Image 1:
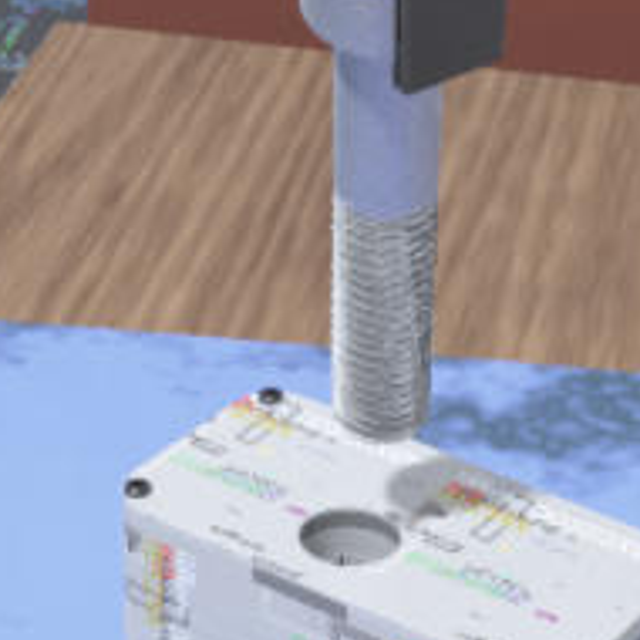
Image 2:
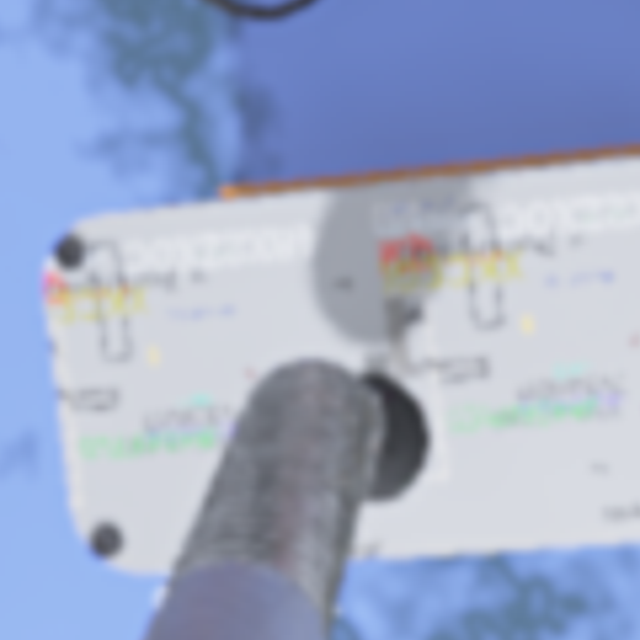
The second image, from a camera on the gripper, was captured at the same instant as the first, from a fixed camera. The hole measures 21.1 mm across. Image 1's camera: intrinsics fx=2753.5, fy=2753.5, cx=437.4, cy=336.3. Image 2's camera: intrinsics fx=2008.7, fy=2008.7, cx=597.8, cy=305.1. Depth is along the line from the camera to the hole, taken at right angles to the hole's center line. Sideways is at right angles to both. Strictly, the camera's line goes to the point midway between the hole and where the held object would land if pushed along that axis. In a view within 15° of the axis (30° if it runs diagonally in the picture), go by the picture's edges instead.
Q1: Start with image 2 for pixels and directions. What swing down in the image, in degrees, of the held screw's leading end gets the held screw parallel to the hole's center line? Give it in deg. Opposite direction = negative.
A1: +17
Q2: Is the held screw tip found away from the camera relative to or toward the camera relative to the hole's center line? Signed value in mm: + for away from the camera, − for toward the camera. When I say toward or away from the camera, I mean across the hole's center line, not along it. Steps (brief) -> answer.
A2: Image 2: leading end at [313, 420], hole at [365, 437]
Image 1: leading end at [380, 409], hole at [349, 535]
Let g be the gap along the axis, d the offset away from image 2's camera, and s the offset downward in image 2
s ≈ -5.7 mm
In image 2 it looks 5.2 mm out along the axis: 0.34 g + 0.94 d + 0.03 s = 5.2
In image 1 it looks 25.3 mm out along the axis: 0.83 g + 0.13 d - 0.55 s = 25.3
Solving: g = 27.4 mm, d = -4.2 mm
Answer: -4.2
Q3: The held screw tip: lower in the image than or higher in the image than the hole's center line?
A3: Higher
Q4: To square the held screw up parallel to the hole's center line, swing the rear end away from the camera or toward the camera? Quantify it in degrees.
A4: Away, 3°
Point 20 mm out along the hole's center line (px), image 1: [352, 453]
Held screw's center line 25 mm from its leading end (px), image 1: [382, 324]
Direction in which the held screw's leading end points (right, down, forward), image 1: [-0.03, 0.68, 0.74]
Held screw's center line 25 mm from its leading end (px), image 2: [287, 494]
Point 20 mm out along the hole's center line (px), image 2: [323, 459]
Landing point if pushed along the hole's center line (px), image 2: [371, 392]
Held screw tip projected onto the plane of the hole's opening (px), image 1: [376, 524]
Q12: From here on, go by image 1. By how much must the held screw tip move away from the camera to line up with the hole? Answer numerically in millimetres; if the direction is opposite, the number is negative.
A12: -4.6
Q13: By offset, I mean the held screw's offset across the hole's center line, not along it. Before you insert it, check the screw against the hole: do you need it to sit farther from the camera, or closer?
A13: Closer
